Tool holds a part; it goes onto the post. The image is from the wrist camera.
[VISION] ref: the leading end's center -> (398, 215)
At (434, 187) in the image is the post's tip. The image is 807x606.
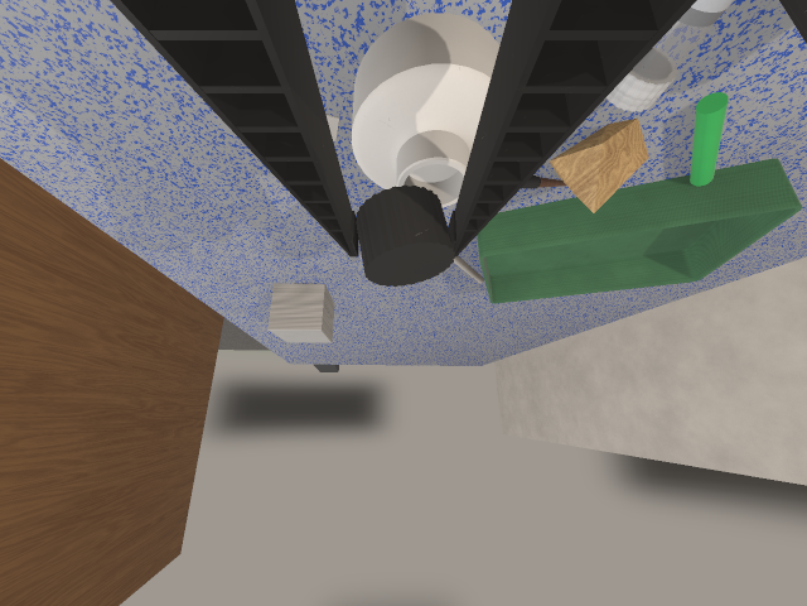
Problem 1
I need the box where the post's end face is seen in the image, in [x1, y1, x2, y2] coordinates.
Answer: [398, 160, 470, 208]
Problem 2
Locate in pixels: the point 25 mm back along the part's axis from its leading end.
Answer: (409, 261)
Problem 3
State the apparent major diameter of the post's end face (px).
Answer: 73 px
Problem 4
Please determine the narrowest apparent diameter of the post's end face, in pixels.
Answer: 48 px
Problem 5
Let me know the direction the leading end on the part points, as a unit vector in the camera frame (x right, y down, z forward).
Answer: [-0.19, -0.93, 0.32]
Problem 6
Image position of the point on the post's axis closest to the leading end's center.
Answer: (435, 205)
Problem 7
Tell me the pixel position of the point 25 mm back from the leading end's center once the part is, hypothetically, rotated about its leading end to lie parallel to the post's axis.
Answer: (398, 262)
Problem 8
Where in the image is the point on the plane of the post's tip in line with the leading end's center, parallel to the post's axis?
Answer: (398, 197)
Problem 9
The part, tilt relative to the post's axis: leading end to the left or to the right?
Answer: left
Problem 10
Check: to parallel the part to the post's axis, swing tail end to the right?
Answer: no
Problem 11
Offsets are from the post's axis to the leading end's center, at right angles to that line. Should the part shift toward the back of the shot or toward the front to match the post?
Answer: Toward the front
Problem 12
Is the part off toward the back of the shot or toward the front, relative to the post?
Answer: Toward the back
